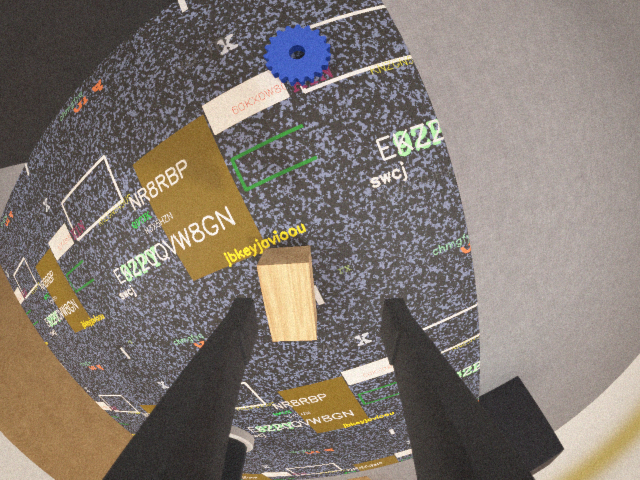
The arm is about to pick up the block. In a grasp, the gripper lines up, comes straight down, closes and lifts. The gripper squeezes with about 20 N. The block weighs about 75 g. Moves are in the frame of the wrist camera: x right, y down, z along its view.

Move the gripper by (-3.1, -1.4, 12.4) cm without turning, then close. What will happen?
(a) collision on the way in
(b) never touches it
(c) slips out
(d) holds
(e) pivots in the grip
d

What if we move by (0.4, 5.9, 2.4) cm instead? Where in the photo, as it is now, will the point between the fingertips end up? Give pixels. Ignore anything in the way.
(326, 398)

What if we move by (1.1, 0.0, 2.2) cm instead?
(340, 304)
